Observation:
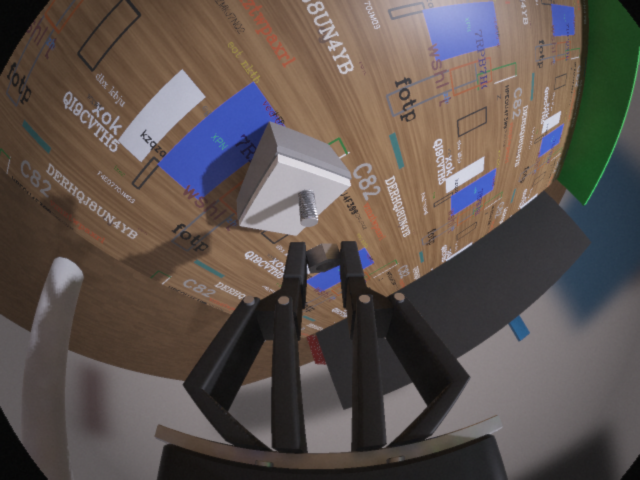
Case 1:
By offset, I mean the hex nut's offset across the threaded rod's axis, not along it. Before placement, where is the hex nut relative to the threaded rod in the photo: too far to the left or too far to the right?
It's too far to the right.
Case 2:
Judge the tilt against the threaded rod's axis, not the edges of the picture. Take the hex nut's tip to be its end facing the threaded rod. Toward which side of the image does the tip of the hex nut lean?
Left
